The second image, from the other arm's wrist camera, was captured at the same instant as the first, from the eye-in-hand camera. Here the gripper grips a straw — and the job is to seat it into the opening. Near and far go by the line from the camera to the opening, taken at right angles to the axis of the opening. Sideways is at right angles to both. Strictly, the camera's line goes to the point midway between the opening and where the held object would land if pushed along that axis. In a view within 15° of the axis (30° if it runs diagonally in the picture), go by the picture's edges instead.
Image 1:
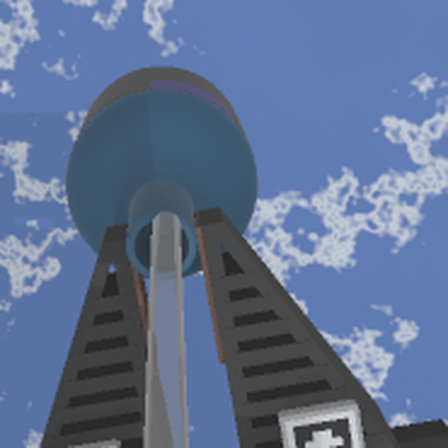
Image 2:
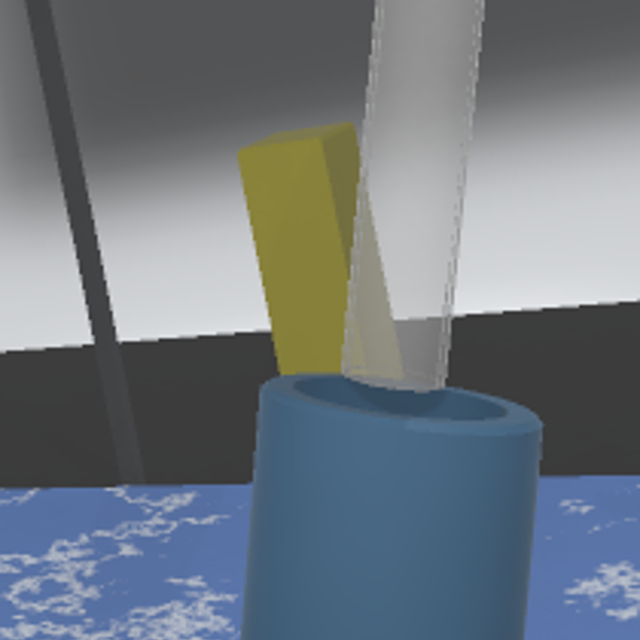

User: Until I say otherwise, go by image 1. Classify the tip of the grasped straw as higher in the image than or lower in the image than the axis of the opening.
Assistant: Higher
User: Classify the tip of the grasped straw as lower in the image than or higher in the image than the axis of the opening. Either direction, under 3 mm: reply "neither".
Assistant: Higher
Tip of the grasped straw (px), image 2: (392, 378)
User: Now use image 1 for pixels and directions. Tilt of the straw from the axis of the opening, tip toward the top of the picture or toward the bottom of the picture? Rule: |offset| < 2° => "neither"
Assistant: Up
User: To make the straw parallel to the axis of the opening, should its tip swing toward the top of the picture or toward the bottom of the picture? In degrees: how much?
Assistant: Down, 4°
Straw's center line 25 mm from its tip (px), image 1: (166, 268)
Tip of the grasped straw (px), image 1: (166, 224)
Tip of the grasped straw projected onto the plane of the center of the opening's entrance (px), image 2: (391, 383)
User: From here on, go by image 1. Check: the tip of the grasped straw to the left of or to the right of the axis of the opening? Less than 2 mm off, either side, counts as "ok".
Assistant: ok
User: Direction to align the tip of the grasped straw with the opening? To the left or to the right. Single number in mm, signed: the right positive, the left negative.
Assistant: -0.9
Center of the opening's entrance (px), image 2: (397, 397)
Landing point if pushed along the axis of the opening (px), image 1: (166, 224)
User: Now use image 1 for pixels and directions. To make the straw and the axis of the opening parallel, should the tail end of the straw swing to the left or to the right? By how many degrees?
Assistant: 0°
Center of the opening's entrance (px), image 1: (161, 246)
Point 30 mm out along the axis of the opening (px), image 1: (161, 291)
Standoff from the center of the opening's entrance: 0.3 mm
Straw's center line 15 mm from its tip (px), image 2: (417, 122)
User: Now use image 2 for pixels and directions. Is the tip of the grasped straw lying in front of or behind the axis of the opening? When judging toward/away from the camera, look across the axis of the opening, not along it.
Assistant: Behind
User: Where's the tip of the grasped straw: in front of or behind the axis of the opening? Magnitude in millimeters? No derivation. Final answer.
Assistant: Behind, 4.7 mm
